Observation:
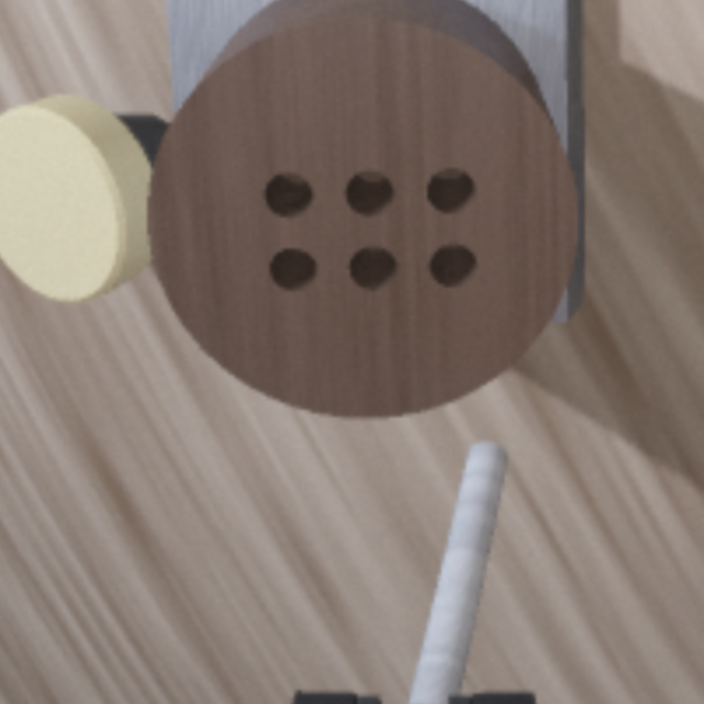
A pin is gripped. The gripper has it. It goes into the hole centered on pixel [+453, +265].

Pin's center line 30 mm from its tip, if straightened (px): (503, 594)
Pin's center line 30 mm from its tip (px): (446, 646)
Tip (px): (489, 452)
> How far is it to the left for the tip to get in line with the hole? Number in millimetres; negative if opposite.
2.3
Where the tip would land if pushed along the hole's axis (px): (488, 449)
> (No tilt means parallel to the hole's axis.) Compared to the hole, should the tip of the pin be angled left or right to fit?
Left.
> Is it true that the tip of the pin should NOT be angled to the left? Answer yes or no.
no
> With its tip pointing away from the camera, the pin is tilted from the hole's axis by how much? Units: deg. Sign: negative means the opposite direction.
-15.9
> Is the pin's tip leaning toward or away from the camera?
It's leaning toward the camera.
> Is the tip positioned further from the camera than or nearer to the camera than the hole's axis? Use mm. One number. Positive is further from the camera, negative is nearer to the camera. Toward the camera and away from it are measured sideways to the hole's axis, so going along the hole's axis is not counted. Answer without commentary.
25.6
